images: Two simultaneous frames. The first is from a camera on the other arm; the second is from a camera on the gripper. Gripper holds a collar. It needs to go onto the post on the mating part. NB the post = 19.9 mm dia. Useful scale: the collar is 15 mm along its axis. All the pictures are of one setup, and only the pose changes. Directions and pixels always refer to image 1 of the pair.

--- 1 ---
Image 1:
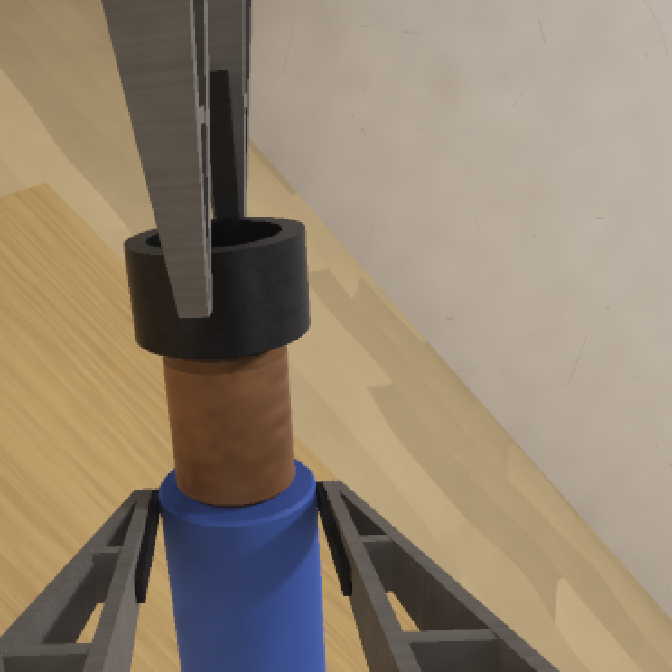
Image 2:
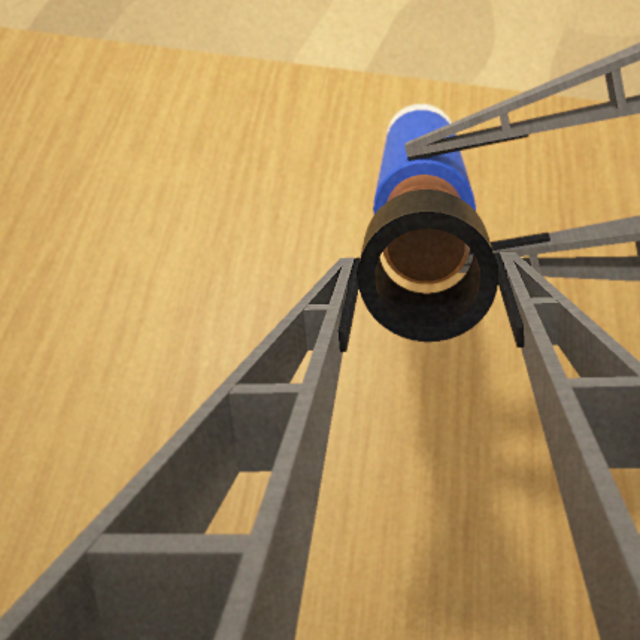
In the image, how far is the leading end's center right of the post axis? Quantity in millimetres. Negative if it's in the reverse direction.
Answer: 0.0
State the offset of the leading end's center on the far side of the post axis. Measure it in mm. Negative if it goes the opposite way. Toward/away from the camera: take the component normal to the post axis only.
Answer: 0.0
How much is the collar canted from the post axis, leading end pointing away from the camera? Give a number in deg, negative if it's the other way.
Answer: 0
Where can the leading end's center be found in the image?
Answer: (222, 330)
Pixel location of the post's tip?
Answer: (223, 343)
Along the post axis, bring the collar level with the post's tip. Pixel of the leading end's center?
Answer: (223, 343)
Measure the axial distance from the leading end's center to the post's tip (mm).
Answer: 2.3

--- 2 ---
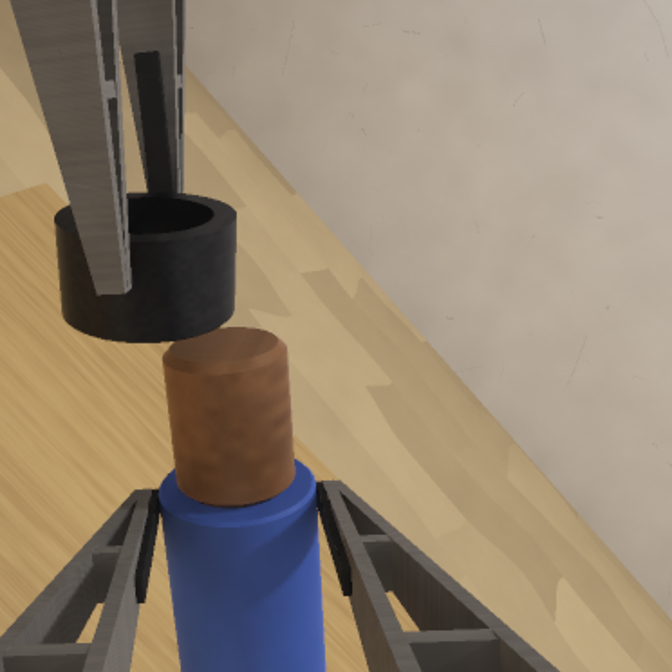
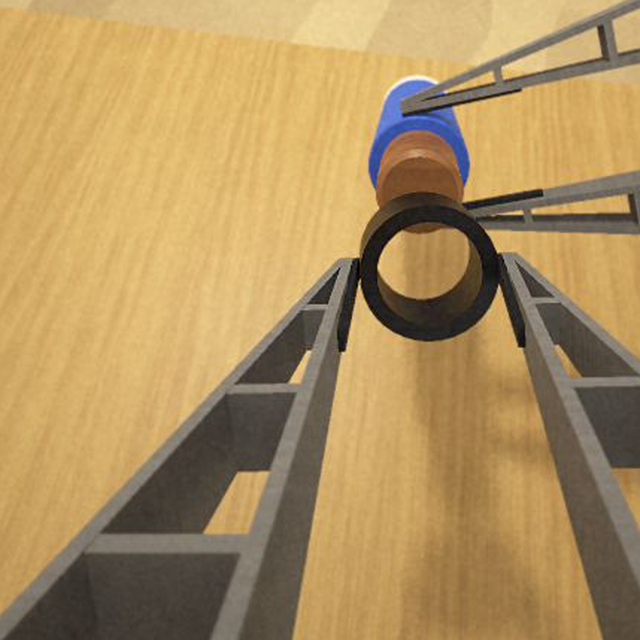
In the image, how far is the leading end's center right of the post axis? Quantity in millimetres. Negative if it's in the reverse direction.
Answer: -11.2
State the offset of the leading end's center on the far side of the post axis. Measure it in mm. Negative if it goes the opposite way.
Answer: 2.8
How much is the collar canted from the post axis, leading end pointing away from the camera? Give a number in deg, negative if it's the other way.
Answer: 7
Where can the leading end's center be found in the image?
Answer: (148, 308)
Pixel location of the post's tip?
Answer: (223, 343)
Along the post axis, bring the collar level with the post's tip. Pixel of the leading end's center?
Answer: (153, 345)
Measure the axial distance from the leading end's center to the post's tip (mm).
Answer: 6.4

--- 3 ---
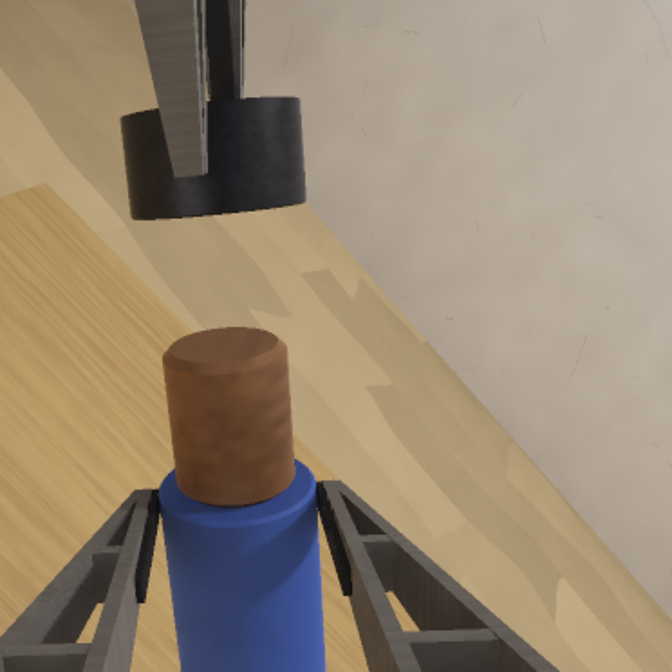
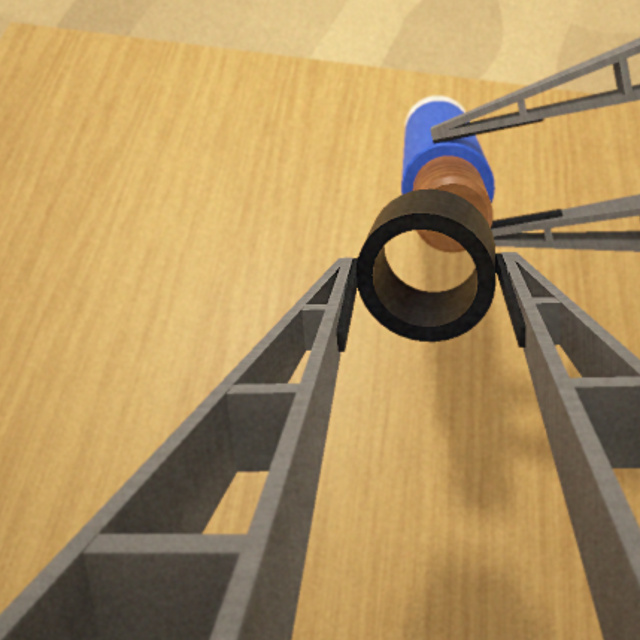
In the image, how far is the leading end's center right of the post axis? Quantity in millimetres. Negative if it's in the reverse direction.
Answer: 1.0
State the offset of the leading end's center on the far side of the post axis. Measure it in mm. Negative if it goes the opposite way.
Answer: 5.8
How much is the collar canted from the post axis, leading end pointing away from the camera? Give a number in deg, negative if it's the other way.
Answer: -7
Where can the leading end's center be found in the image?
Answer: (218, 210)
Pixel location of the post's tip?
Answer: (223, 343)
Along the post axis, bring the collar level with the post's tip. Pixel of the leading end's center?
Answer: (228, 332)
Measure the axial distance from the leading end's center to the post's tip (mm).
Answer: 20.1

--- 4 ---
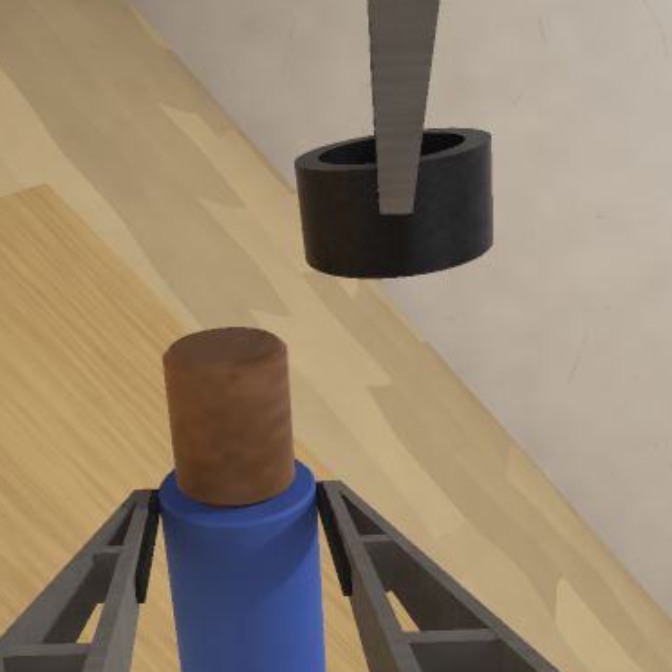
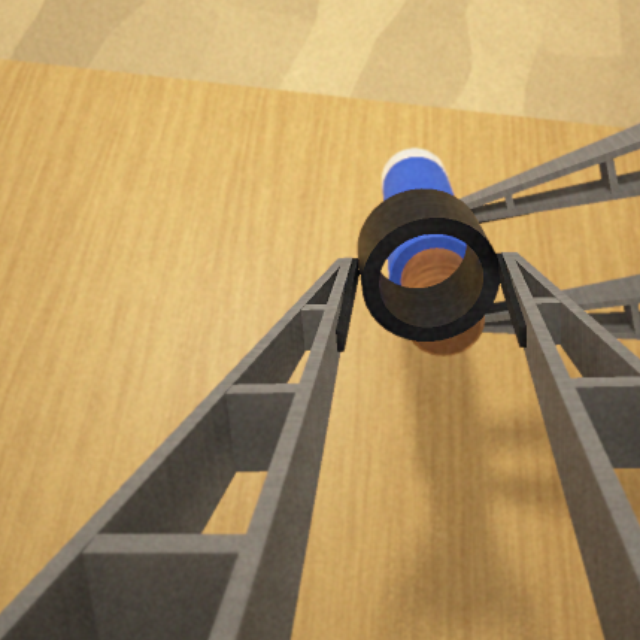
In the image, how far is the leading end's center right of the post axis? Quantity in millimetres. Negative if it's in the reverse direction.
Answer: 27.2
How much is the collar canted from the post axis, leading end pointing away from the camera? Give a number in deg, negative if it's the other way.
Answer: 4
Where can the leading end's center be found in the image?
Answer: (396, 249)
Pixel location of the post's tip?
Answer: (223, 343)
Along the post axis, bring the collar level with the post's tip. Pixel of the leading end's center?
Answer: (397, 326)
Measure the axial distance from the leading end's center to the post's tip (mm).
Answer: 12.3

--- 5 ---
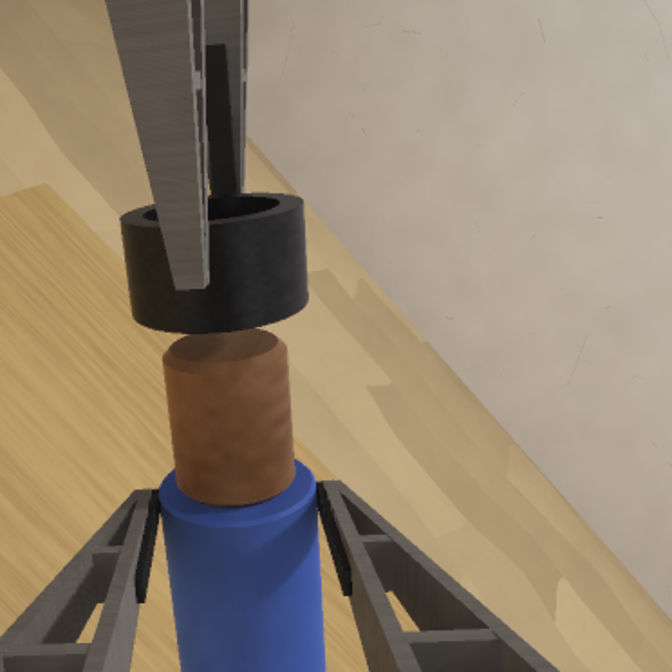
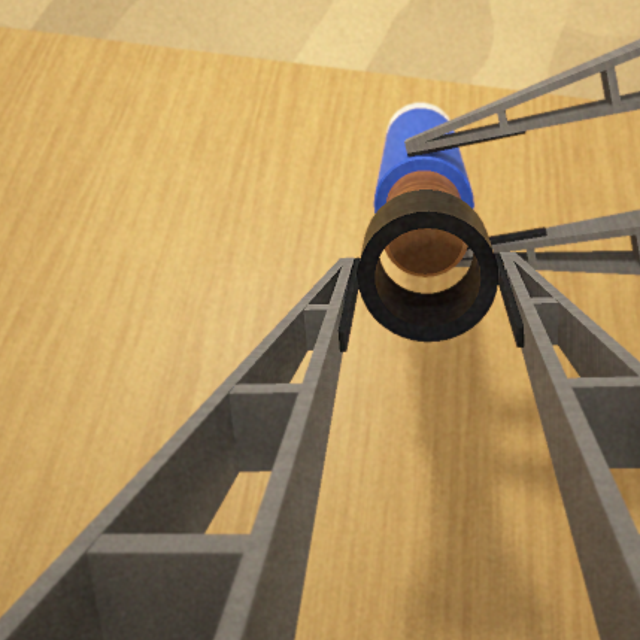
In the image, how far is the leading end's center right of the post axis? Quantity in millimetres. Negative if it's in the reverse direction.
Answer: -0.1
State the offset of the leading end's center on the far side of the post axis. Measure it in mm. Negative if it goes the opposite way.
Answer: 0.0
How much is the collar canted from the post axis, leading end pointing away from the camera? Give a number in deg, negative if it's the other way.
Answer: 0
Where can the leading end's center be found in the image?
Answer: (219, 306)
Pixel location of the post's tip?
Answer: (223, 343)
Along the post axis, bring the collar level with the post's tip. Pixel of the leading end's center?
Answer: (223, 343)
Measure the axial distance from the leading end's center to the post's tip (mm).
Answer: 6.2
